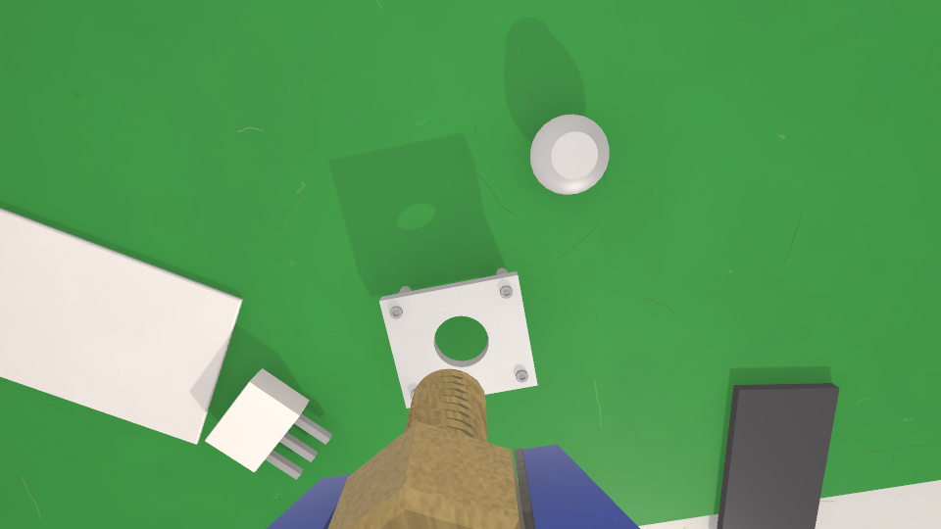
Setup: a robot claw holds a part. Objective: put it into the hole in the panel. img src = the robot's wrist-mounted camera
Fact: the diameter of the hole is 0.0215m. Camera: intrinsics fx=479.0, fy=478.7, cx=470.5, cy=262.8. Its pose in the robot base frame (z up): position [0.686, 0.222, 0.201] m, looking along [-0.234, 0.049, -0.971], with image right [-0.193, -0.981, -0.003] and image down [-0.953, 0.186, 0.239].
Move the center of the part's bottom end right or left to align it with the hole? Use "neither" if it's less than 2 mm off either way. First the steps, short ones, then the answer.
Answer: Tip at (449, 400), hole at (461, 342)
Gap along the axis ≈ 58.9 mm
Pushed straight in, it lands at (456, 322)
Its miss has a component of 6.3 px left
Scale that way ≈ 2.57 px/mm
Offset = 6.3 / 2.57 = 2.5 mm
So: Right
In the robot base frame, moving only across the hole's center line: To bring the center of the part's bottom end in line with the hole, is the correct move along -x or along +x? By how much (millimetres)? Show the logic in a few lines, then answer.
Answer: Move right ≈ 2.5 mm, along [-0.26, -0.96, 0.00]
Move to the far side ≈ 8.1 mm, along [-0.96, 0.26, 0.00]
x: 2.5 × -0.26 + 8.1 × -0.96 = -8.4 mm
So: -x, 8.4 mm
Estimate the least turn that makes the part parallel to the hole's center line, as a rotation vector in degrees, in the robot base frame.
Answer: [0, 0, 0]
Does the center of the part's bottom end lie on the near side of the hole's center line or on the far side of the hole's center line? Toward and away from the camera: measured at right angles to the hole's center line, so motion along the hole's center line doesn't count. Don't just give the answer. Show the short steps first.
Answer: Tip at (449, 400), hole at (461, 342)
Gap along the axis ≈ 58.9 mm
Pushed straight in, it lands at (456, 322)
Its miss has a component of 19.6 px to the near side
Scale that way ≈ 2.41 px/mm
Offset = 19.6 / 2.41 = 8.1 mm
So: Near side
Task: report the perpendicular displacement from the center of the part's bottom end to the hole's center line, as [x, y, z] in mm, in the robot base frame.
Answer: [-8.5, -0.2, 0.0]
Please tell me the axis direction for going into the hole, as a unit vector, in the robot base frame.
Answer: [0.00, 0.00, -1.00]
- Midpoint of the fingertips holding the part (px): (441, 472)
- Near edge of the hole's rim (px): (463, 316)
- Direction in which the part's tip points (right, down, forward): [0.01, -0.24, 0.97]
